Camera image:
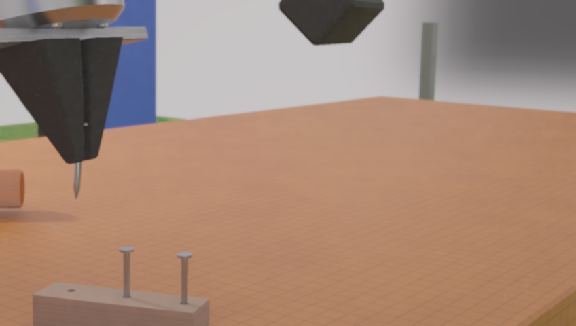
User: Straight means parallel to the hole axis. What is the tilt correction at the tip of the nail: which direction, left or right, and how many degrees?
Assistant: Right, 4°
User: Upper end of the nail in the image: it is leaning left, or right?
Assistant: right
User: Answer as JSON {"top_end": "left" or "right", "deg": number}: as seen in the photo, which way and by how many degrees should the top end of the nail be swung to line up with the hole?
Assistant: {"top_end": "left", "deg": 4}
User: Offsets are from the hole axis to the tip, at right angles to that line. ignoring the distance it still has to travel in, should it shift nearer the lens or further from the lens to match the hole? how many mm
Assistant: further from the lens, 5 mm
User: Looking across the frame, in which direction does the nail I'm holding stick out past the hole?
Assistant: To the right.
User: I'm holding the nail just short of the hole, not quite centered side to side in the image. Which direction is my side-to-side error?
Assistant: Rightward.
